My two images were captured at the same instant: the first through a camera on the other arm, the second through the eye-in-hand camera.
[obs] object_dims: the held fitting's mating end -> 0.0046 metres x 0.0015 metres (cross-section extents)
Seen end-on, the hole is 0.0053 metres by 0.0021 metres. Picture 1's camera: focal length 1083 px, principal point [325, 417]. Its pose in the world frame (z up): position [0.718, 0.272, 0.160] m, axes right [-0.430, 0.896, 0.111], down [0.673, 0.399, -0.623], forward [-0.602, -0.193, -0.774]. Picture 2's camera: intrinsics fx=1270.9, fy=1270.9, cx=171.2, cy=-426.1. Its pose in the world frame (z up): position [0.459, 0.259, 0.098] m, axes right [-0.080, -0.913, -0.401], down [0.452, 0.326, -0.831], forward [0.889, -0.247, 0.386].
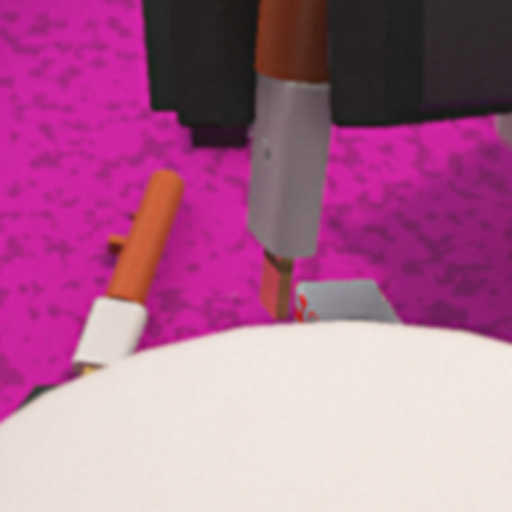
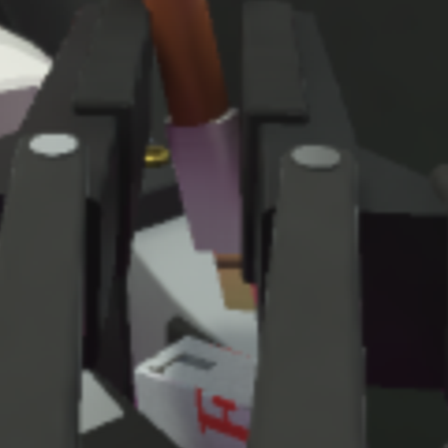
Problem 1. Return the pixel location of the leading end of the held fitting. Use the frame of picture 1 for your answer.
[273, 310]
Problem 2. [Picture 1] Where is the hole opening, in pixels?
[361, 326]
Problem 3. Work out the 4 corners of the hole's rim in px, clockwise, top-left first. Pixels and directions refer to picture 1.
[346, 317], [364, 316], [376, 336], [356, 337]
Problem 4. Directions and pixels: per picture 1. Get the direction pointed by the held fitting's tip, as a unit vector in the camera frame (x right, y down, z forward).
[-0.12, 0.85, 0.51]
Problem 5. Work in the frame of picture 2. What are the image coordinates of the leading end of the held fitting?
[243, 307]
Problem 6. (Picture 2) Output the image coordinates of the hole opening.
[196, 362]
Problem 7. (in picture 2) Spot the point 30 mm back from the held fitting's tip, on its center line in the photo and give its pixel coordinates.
[190, 71]
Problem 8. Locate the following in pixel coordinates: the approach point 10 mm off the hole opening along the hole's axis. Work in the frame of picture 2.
[186, 276]
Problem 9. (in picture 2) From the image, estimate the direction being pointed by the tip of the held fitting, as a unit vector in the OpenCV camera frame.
[0.23, 0.97, -0.11]
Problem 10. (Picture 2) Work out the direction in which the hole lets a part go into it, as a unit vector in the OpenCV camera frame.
[0.13, 0.98, -0.13]
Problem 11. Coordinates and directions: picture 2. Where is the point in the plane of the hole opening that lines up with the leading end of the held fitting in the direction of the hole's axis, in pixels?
[246, 328]
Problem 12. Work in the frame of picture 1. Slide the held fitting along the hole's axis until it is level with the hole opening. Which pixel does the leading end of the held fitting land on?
[273, 332]
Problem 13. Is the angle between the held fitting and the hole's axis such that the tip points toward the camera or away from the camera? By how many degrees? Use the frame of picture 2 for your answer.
away, 1 deg
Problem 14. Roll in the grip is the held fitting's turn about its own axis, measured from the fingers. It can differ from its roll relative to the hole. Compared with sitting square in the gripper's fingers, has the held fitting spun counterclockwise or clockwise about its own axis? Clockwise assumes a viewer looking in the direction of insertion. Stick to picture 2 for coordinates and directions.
clockwise
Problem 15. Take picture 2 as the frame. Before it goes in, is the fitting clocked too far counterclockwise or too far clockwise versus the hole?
counterclockwise
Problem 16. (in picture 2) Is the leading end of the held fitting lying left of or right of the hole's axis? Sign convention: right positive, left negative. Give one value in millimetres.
6.7
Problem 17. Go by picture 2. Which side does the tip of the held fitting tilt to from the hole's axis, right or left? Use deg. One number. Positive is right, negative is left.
5
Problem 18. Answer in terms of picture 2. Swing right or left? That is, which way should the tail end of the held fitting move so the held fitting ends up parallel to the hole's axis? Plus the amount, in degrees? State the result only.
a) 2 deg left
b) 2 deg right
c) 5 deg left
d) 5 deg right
d
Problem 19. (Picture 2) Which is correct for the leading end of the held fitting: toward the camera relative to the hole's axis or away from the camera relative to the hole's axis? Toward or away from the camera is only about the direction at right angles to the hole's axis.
away
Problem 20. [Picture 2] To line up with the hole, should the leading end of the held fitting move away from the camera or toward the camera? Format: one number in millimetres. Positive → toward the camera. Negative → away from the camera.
6.8
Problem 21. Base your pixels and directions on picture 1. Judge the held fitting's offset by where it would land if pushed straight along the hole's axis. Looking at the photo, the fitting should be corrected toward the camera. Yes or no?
No
